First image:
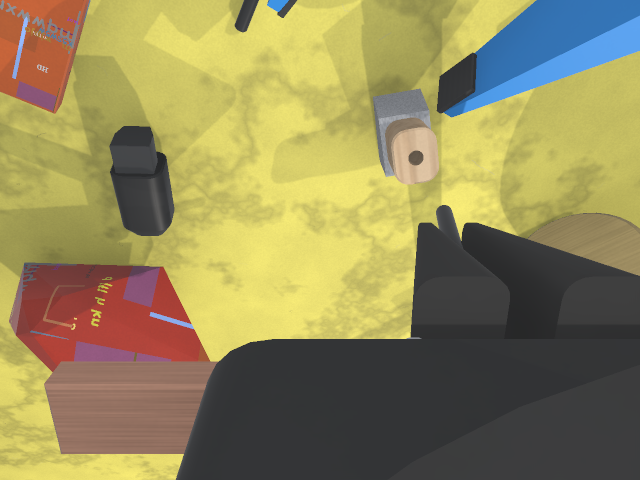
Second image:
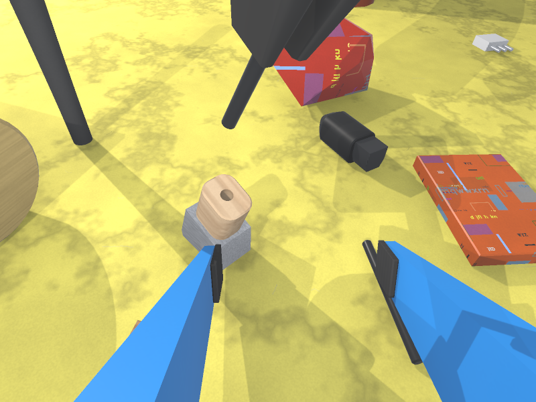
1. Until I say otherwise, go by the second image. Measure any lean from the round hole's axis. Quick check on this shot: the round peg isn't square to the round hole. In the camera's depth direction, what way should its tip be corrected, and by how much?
Away from the camera, 4°
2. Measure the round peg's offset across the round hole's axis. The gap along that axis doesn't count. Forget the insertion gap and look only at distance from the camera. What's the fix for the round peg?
Move it toward the camera.
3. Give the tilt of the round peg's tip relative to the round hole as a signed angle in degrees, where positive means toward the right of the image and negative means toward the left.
-7°
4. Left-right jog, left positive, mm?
-7.3 mm
